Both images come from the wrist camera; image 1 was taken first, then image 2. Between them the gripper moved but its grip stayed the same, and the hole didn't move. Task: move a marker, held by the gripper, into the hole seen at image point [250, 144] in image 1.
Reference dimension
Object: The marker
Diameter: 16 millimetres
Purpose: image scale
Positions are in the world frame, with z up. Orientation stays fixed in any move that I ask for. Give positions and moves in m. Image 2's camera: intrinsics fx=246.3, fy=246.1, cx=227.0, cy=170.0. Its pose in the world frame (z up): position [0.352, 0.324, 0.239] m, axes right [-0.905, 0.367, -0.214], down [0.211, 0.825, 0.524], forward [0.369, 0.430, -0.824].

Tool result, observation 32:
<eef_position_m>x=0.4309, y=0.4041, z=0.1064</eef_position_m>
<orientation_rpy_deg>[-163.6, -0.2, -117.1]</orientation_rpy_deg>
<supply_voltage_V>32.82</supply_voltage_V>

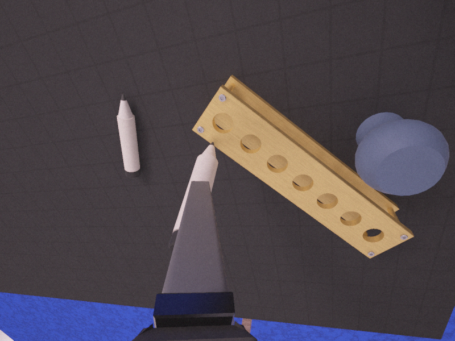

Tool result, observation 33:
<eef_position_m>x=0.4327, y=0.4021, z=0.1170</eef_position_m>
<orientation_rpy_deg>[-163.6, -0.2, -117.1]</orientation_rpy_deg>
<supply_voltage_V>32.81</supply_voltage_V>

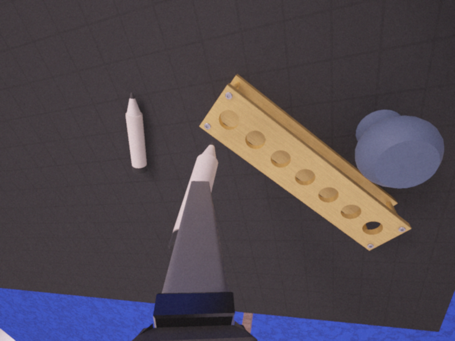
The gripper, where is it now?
x=0.4327, y=0.4021, z=0.1170
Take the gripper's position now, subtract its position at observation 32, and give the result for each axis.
x=0.0018, y=-0.0020, z=0.0106
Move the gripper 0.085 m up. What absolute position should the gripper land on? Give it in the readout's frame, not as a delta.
x=0.4327, y=0.4021, z=0.2020
